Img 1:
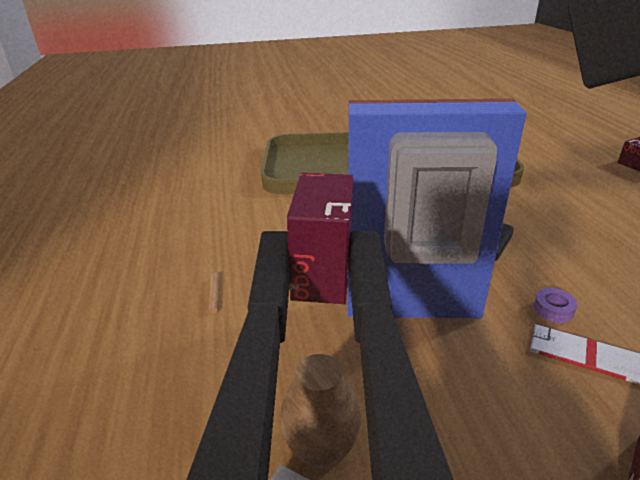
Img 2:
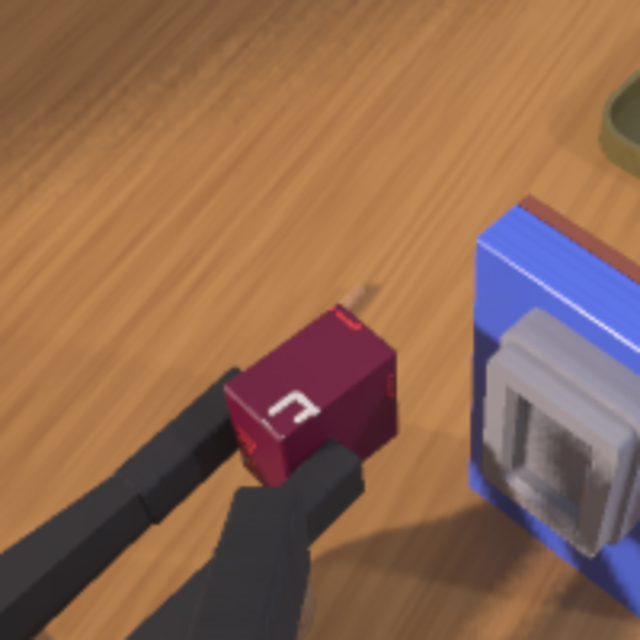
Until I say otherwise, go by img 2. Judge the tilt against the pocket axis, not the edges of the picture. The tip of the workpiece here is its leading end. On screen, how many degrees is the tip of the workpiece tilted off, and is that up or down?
3°, down
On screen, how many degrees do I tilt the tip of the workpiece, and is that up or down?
3°, up
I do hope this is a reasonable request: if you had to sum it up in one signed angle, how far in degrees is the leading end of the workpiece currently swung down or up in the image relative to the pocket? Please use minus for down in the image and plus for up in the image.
-3°
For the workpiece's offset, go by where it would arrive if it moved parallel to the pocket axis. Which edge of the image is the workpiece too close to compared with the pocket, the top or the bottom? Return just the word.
top
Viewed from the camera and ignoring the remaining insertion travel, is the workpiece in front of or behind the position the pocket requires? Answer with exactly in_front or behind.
behind
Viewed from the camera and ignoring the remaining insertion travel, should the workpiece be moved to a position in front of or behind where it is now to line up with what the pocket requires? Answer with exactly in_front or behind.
in_front
